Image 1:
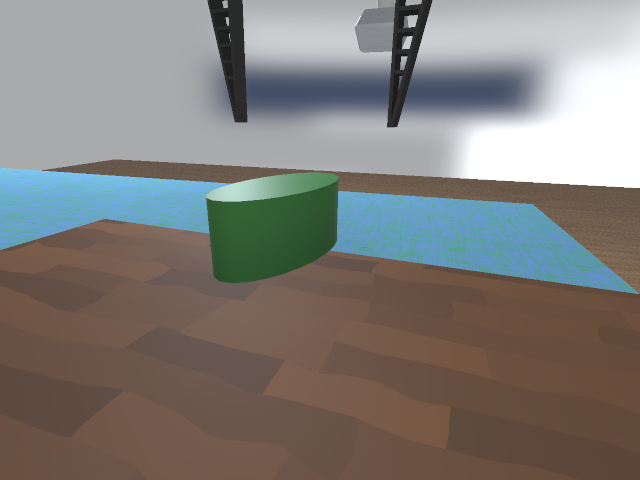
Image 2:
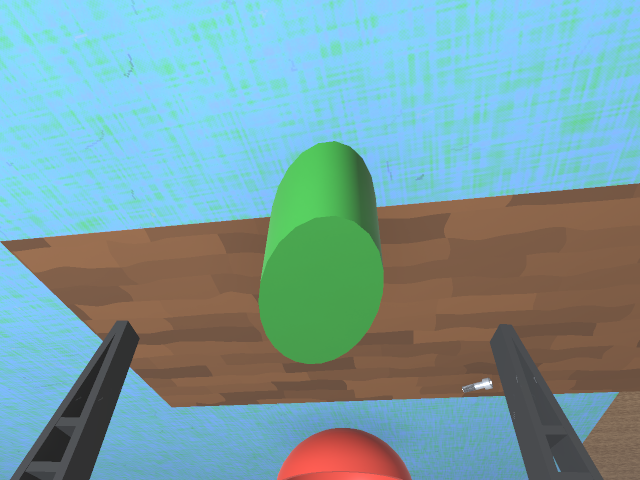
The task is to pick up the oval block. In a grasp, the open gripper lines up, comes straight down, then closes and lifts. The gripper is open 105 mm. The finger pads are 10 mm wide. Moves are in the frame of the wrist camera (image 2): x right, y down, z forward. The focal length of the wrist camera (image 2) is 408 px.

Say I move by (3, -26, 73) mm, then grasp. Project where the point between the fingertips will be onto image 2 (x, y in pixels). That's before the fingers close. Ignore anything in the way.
(321, 242)

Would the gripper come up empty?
No.

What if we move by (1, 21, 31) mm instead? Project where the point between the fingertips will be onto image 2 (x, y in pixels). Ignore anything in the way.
(315, 369)

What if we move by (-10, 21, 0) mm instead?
(278, 403)
